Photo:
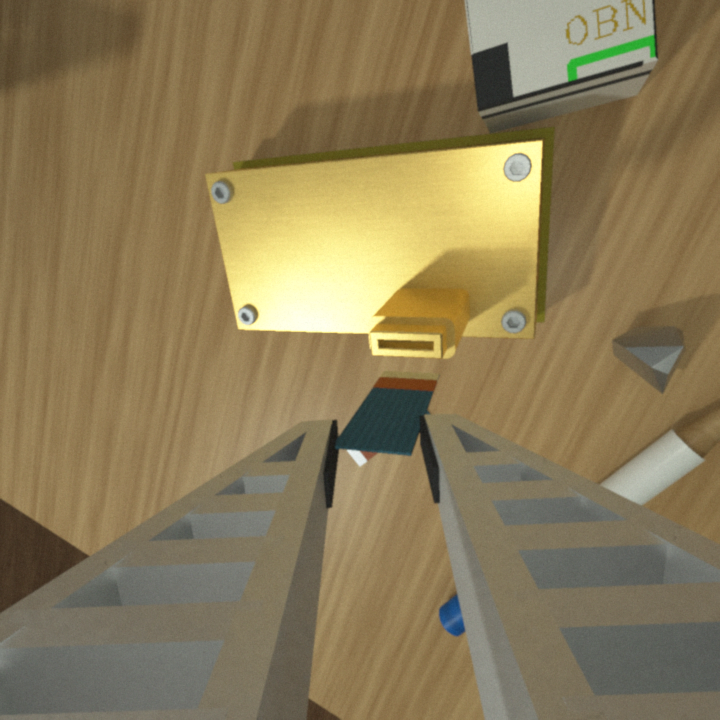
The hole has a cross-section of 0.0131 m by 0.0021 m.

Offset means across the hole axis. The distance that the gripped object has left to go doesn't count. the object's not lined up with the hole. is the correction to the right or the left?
to the left
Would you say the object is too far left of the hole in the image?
No
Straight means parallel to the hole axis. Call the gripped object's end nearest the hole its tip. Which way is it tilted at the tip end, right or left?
left
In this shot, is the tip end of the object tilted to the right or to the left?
It's tilted to the left.
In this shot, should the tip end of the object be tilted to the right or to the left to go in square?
It should be tilted to the right.
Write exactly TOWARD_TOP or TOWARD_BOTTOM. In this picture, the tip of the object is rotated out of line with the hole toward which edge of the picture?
TOWARD_BOTTOM
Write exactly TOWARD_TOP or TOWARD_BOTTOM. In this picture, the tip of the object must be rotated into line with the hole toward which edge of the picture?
TOWARD_TOP
